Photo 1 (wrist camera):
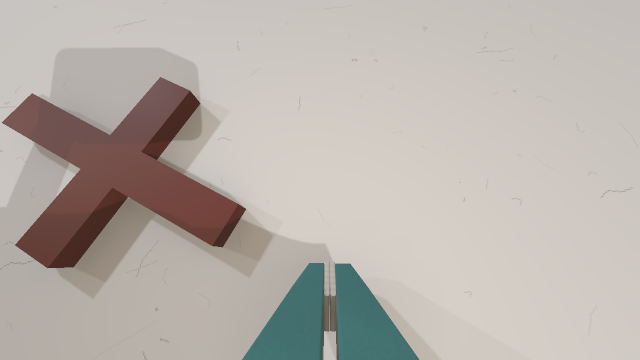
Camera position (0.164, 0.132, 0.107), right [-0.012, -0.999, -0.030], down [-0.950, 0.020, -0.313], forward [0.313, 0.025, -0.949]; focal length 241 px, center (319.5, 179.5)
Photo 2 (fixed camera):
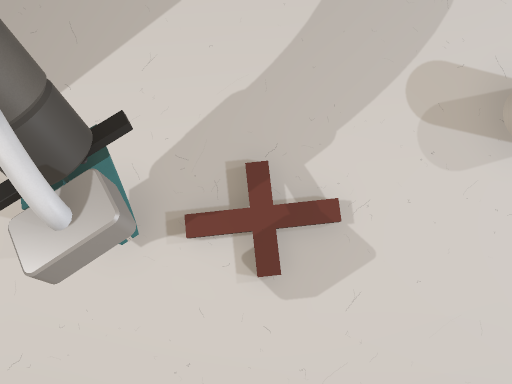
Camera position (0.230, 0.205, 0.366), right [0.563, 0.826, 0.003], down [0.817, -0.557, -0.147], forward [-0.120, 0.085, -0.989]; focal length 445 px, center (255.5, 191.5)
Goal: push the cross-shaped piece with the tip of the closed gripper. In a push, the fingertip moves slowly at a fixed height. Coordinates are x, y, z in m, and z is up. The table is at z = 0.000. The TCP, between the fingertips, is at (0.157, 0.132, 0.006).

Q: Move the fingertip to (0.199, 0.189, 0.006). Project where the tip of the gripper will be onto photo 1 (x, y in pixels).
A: (200, 178)

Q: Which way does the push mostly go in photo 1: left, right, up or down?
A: left

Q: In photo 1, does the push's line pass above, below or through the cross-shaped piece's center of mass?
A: Above it

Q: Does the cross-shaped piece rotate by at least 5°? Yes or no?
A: Yes
